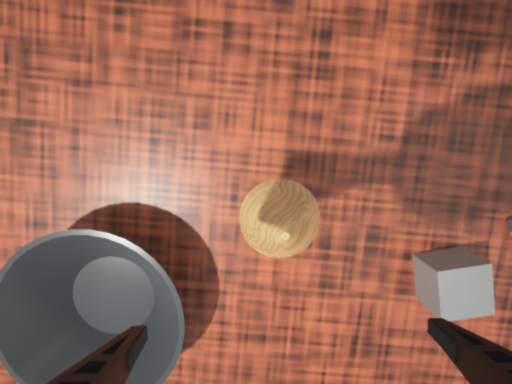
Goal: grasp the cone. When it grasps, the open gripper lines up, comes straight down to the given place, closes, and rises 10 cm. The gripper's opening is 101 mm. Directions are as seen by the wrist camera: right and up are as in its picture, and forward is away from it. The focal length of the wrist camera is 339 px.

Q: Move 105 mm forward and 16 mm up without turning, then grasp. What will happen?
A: It slips out of the fingers as they lift.
